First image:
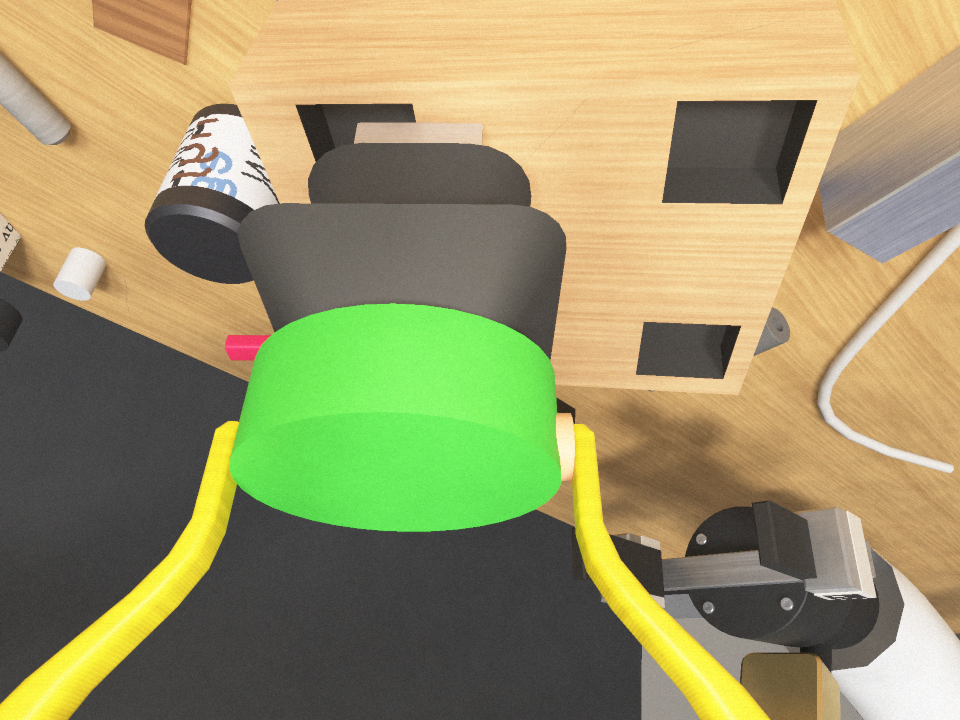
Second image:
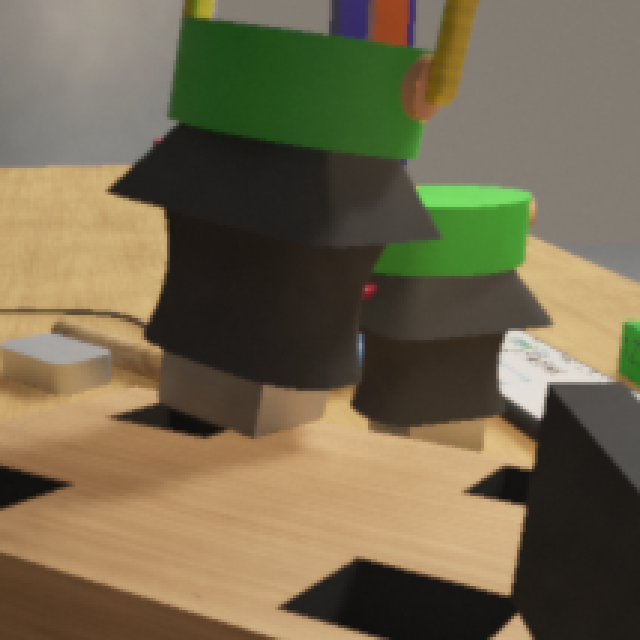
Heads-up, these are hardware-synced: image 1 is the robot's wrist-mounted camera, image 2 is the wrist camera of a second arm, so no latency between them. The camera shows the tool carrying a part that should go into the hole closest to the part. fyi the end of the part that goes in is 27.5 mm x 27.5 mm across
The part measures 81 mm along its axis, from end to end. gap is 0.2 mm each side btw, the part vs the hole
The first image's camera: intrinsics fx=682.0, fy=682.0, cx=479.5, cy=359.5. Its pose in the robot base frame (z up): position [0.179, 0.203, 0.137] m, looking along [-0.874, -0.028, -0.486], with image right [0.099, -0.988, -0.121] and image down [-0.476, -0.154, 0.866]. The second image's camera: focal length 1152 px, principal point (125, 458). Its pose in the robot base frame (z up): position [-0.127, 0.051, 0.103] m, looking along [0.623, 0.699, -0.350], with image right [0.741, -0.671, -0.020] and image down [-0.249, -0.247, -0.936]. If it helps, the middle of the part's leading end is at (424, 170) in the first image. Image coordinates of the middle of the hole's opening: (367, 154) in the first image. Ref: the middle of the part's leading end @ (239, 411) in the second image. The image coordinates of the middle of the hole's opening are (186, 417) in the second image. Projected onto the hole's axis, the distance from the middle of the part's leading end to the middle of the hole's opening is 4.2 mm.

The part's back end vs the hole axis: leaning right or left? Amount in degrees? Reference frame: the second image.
right, 6°

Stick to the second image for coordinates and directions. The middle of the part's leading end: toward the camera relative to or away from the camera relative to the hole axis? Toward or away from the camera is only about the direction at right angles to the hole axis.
toward

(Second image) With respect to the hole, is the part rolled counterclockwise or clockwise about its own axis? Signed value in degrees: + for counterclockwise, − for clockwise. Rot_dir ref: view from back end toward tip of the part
-6

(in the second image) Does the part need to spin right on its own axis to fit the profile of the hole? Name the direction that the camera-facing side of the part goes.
yes
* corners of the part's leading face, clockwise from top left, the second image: (159, 402), (228, 387), (318, 420), (252, 438)
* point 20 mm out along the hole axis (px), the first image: (347, 210)
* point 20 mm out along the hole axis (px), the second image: (191, 332)
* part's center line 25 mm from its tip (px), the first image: (417, 245)

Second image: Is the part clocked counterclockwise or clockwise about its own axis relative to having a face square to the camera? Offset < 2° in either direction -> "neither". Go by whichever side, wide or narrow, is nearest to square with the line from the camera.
clockwise
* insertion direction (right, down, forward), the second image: [-0.04, 0.96, 0.27]
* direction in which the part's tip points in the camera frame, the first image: [0.01, -0.81, 0.58]
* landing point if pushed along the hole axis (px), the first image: (427, 158)
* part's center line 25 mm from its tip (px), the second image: (259, 303)
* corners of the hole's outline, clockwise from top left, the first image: (295, 104), (412, 103), (431, 199), (328, 198)

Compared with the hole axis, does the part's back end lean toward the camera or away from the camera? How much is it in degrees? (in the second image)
toward, 4°
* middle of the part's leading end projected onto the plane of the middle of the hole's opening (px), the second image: (238, 429)
